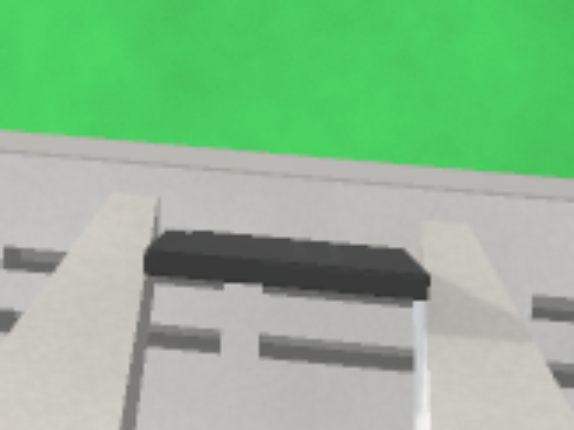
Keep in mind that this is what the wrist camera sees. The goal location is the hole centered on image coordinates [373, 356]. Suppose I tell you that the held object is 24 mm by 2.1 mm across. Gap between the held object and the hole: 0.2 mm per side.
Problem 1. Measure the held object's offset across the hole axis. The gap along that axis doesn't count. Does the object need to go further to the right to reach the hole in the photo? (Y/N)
Y
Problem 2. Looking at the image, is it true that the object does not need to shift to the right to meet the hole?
No
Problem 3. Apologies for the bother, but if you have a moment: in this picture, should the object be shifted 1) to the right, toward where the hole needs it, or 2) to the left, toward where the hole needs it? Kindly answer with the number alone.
1
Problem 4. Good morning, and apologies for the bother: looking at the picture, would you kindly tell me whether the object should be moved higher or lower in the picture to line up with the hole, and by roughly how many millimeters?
Lower, by 12 mm
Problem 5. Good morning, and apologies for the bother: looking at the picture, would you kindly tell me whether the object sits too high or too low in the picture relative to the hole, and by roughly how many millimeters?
Too high, by 12 mm
